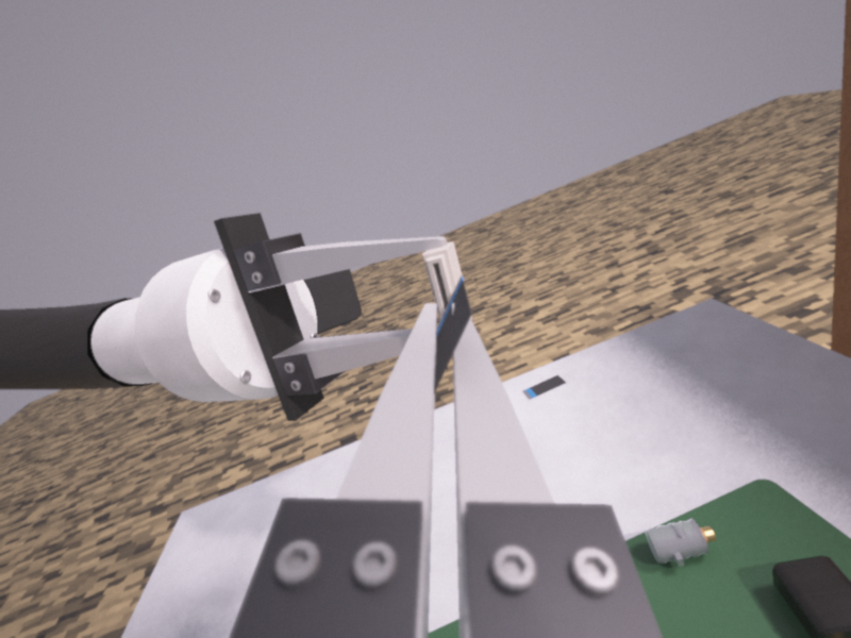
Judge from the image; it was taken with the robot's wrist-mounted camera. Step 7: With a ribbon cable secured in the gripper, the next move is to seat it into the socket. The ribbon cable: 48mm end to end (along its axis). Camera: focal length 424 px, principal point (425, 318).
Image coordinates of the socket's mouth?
(444, 298)
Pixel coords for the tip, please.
(447, 305)
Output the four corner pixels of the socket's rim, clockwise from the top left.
(432, 264), (437, 263), (455, 330), (450, 332)
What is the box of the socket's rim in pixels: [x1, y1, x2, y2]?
[432, 263, 455, 332]
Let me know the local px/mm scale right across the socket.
3.3
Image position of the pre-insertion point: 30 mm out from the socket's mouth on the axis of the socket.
(429, 327)
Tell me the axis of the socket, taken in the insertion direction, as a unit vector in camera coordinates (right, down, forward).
[0.16, -0.27, 0.95]
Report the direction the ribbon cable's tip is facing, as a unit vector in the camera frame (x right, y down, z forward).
[0.04, -0.25, 0.97]
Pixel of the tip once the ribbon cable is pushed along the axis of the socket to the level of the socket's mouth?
(448, 304)
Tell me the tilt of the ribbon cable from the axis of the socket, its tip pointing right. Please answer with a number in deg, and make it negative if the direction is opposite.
-7
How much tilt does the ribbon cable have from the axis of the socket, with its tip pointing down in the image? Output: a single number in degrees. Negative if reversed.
+1
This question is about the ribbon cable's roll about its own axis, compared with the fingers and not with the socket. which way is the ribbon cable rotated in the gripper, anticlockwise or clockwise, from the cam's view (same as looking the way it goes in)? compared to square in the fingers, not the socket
clockwise
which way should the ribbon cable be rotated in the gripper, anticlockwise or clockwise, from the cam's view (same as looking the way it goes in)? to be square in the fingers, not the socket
anticlockwise
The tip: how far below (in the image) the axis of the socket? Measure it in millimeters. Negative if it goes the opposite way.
+2
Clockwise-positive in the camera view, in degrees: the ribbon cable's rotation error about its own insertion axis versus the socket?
38°
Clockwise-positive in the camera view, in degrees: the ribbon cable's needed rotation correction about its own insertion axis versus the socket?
-38°
